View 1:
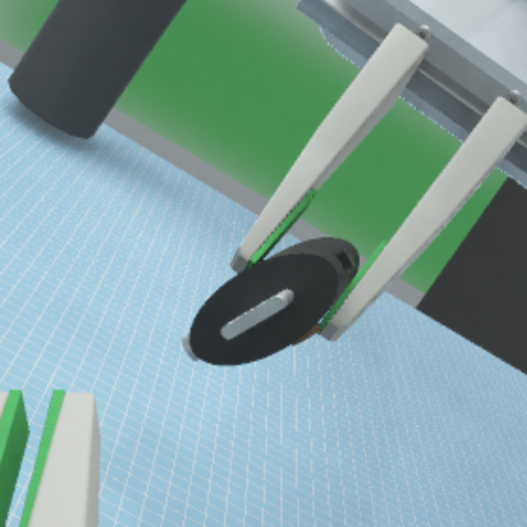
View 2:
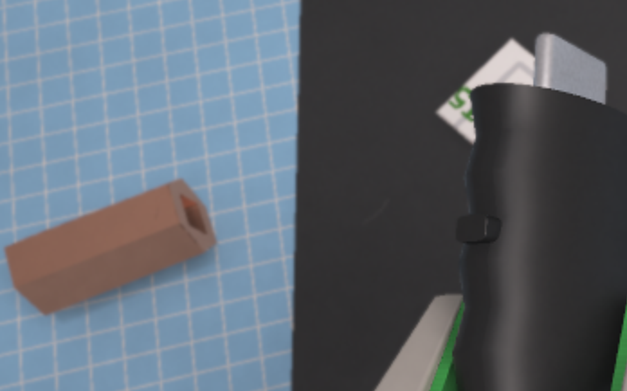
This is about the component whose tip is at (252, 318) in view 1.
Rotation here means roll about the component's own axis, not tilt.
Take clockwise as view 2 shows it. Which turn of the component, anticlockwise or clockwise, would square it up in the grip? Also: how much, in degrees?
clockwise, 23°
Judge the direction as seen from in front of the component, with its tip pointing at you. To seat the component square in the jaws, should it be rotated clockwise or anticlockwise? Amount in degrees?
anticlockwise, 23°
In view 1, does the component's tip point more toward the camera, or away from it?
toward
